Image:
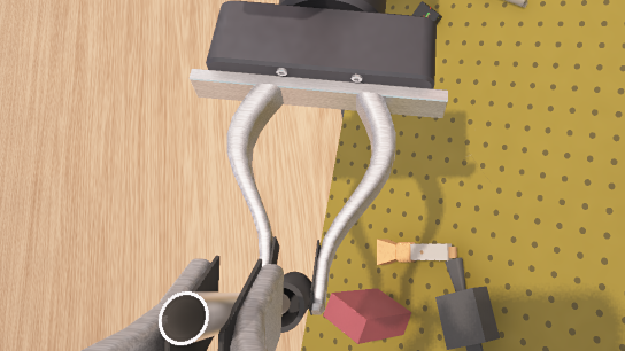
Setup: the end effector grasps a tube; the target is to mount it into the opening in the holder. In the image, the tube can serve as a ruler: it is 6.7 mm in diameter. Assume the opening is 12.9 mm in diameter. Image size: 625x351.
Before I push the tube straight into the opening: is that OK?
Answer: No. Swing the tube's back end 2.4° left and 7.5° down in the image, pivoting on its leading end. Then guide it straight in.
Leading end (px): (280,303)
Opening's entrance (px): (281,307)
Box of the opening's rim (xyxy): [262, 287, 299, 327]
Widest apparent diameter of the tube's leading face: 21 px
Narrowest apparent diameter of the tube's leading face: 19 px
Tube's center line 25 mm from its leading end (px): (272,305)
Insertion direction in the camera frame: [-0.02, 0.26, 0.97]

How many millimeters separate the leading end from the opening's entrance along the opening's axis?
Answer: Unclear when looking along the axis: roughly 0 to 9 mm. A side view would settle it.
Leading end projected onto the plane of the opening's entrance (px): (281,302)
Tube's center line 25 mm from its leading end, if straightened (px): (268,316)
